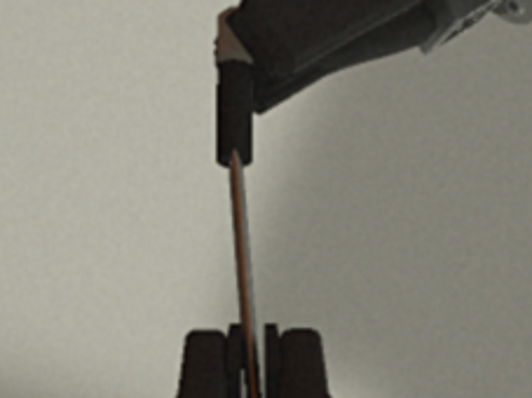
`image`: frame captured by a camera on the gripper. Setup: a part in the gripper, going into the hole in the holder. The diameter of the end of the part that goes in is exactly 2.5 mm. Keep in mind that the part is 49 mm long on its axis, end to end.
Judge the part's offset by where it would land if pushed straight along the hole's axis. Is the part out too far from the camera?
No
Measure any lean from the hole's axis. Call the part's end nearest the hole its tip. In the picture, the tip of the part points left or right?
left
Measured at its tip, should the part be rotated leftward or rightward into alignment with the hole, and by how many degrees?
Rightward, 4.5°
